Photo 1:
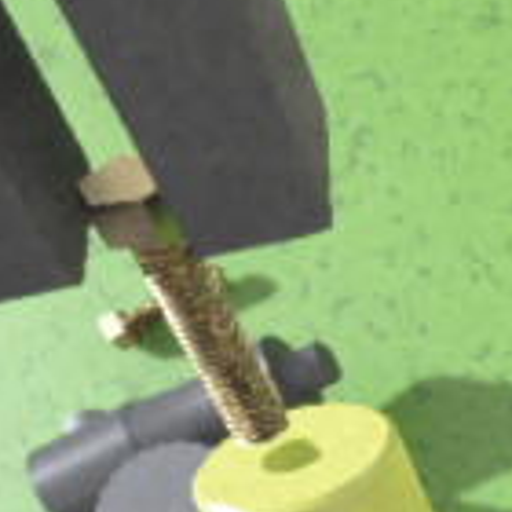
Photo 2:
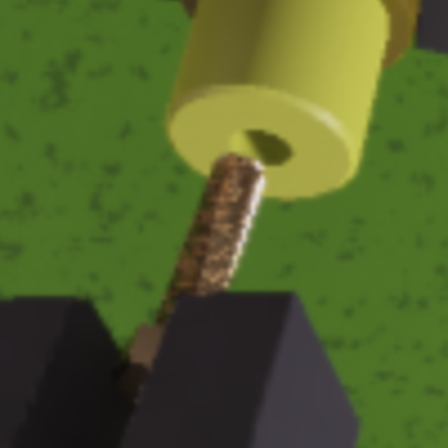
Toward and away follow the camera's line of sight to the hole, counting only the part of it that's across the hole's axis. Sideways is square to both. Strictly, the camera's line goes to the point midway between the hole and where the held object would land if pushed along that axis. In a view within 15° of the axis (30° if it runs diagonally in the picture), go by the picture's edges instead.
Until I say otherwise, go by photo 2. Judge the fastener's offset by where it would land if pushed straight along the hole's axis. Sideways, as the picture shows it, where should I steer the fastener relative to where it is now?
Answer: Further right

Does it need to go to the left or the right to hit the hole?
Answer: right

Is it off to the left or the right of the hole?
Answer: left

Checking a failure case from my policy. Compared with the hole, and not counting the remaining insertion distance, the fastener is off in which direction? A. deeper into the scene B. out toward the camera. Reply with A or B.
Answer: B

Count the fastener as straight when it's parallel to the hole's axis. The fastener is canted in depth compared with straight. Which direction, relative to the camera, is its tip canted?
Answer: Away from the camera

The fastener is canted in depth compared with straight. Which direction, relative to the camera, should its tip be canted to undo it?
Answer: Toward the camera

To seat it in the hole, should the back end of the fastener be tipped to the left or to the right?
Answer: right

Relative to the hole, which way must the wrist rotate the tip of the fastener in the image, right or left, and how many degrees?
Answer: Left, 4 degrees
